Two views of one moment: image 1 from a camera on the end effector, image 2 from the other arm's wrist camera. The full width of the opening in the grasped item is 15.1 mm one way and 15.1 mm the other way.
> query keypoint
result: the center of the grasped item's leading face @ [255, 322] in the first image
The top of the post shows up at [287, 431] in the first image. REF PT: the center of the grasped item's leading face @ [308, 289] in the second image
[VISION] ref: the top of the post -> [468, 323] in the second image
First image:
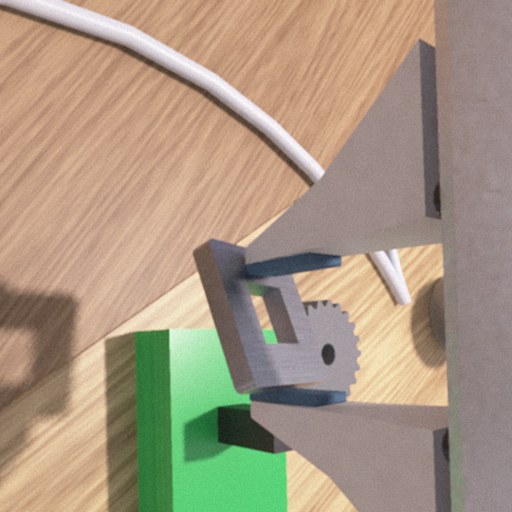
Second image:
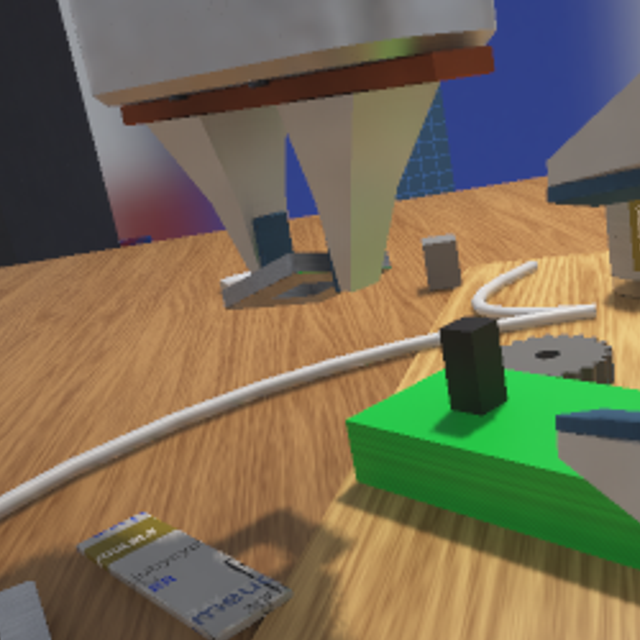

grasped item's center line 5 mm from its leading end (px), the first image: [271, 314]
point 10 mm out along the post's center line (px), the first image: [314, 435]
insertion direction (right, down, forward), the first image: [-0.60, 0.02, 0.80]
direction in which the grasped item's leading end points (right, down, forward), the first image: [-0.71, 0.37, 0.60]
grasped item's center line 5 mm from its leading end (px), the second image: [304, 272]
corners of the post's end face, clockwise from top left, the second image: [438, 328], [465, 315], [497, 319], [471, 332]
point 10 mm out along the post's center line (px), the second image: [463, 290]
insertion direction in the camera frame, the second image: [0.14, 0.95, 0.28]
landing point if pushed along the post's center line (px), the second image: [319, 344]
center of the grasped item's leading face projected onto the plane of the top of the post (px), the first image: [211, 325]
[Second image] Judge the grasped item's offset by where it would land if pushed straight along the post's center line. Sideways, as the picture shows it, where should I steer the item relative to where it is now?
Further right
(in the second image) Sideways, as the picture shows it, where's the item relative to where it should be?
Too far left
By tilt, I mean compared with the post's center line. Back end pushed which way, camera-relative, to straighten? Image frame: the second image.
Toward the camera.
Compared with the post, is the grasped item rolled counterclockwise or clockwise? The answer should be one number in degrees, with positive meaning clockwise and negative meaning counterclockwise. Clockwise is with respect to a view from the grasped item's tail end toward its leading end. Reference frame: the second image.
-1
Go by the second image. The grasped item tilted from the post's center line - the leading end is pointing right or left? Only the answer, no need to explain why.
right
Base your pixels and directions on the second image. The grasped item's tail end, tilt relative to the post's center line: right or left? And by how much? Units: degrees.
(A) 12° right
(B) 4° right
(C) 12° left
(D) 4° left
D
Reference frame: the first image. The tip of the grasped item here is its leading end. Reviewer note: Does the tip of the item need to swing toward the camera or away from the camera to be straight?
The tip needs to swing 11° away from the camera.
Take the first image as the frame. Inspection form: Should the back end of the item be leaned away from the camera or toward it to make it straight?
The back end should be leaned 11° toward the camera.
